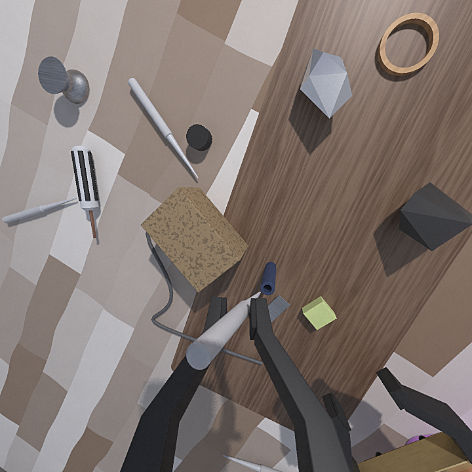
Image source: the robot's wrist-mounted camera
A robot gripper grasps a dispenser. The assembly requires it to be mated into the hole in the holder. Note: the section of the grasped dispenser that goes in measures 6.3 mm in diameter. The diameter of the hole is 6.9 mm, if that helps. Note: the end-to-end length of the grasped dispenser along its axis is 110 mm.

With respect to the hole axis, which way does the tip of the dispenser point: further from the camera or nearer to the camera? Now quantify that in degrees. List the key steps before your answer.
Tip at (259, 292)
50 mm back along its center line: (244, 308)
If it were straight, that would be at (251, 331)
The difference has a component of 19.2 px nearer to the camera
At about 1.61 px/mm, that's 19.2 / 1.61 = 11.9 mm
Its back end leans asin(11.9 / 50) = 14° that way, so its tip points further from the camera
So: Further, 14 degrees

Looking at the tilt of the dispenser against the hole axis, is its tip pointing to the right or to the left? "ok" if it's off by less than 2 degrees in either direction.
Right

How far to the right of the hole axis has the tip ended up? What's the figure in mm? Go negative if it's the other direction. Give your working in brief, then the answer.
Tip at (259, 292), hole at (267, 288)
Gap along the axis ≈ 7.7 mm
Pushed straight in, it lands at (260, 288)
Its miss has a component of 6.6 px to the left
Scale that way ≈ 1.28 px/mm
Offset = 6.6 / 1.28 = 5.2 mm
So: -5.2
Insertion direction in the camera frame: [0.20, -0.20, 0.96]
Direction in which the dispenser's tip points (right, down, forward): [0.27, 0.06, 0.96]
